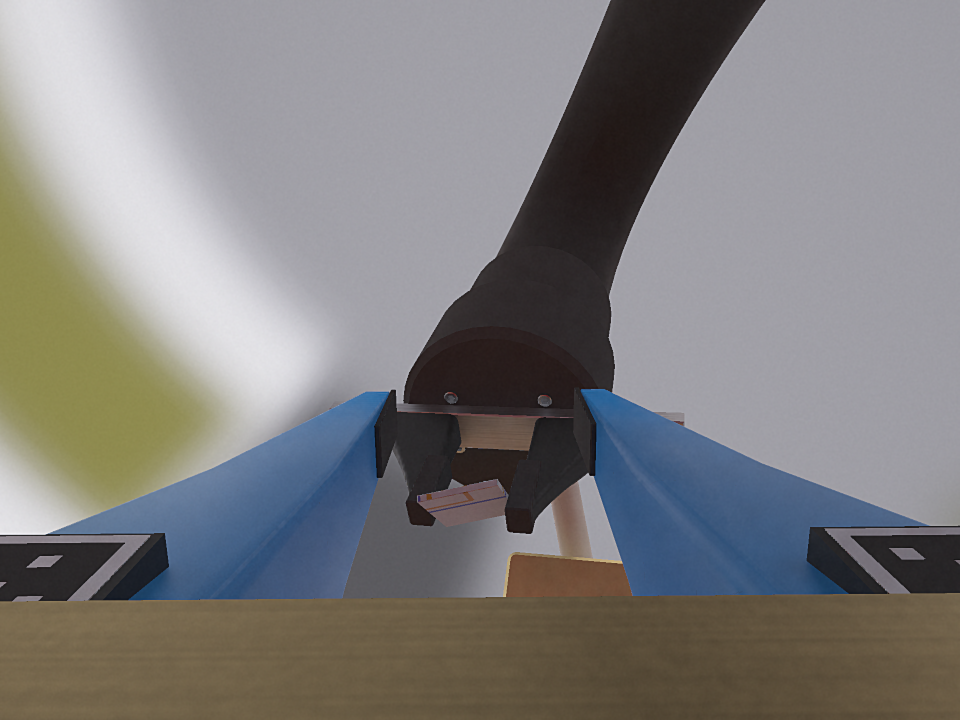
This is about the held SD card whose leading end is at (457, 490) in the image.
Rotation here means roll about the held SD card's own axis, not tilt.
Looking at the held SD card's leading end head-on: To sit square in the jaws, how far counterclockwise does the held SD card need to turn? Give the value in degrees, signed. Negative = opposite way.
-15
